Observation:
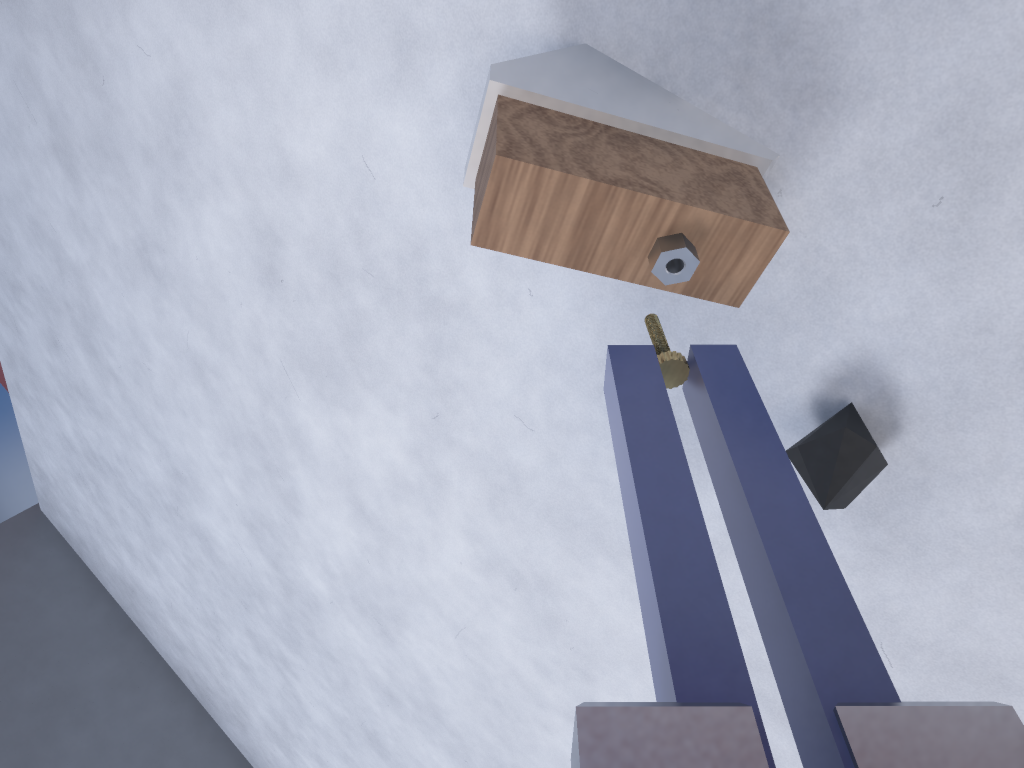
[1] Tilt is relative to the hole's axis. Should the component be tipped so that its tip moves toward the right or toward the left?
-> Its tip should move toward the right.
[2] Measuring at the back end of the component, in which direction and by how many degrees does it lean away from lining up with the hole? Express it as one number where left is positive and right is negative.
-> -5°
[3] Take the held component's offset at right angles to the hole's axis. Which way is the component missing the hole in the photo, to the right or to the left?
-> It's missing it to the left.
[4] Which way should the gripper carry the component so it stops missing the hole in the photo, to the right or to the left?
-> It should carry it to the right.
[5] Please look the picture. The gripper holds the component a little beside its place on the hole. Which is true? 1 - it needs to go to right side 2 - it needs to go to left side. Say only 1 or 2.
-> 1
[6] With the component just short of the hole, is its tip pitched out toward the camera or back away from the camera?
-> Back away from the camera
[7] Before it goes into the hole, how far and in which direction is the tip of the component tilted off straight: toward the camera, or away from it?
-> 7° away from the camera
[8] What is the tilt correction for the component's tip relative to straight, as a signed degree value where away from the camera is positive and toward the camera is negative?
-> -7°
